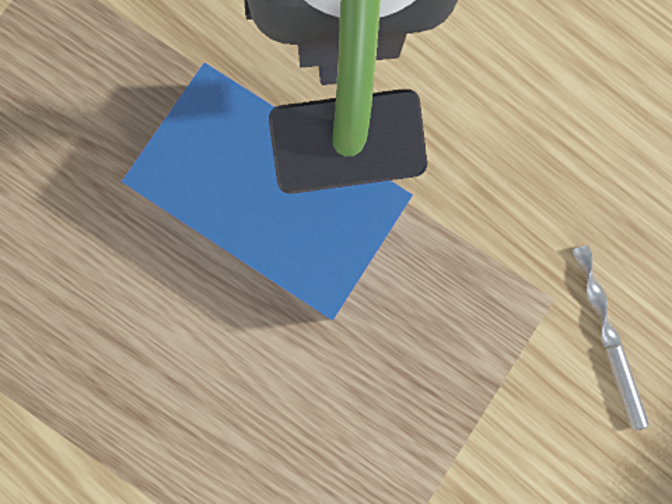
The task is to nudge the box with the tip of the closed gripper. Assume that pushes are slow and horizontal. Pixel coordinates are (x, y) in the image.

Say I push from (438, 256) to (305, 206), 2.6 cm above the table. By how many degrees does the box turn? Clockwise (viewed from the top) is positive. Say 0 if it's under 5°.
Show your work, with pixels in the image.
In the image, it goes mostly left.
The center of mass is at (269, 194).
The push's line passes through the center of mass.
Pushing left, through the center of mass, slides it with almost no turn.
Answer: 0
